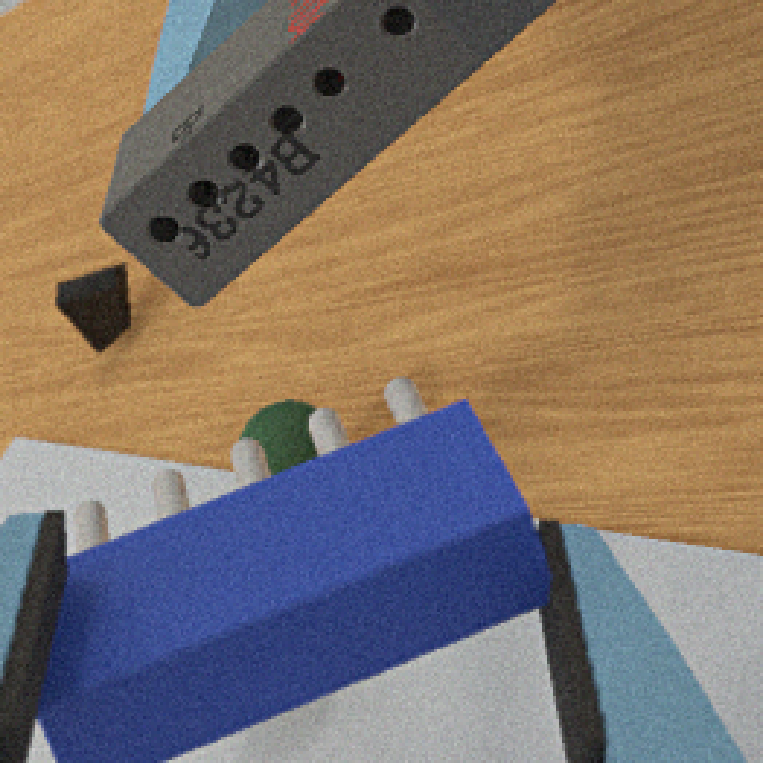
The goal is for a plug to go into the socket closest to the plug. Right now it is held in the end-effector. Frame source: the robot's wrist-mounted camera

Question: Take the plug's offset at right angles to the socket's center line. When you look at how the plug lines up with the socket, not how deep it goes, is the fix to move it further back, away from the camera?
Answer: Yes
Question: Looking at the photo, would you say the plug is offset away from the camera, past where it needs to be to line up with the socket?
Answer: No
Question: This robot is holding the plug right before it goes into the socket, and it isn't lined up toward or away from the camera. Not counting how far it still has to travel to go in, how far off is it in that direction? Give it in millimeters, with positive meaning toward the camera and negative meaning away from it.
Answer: +1 mm
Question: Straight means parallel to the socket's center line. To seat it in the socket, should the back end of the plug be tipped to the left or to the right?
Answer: left
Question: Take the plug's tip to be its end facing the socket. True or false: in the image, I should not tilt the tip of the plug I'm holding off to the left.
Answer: True
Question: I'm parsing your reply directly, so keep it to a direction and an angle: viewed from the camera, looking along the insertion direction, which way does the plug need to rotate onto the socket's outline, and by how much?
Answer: counterclockwise 26.5°
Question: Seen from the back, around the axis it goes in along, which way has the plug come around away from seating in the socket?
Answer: Clockwise
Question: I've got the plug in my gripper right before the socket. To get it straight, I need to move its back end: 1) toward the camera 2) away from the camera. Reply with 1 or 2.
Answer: 2
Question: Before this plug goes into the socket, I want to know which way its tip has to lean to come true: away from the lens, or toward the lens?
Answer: Toward the lens
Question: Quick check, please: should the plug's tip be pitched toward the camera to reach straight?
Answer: Yes
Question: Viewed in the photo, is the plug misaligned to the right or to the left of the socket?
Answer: Right
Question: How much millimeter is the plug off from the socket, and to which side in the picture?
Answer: 3 mm to the right
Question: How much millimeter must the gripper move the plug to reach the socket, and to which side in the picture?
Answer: 3 mm to the left
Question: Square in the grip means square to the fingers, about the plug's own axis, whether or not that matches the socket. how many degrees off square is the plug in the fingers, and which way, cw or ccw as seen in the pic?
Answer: 19.3° ccw
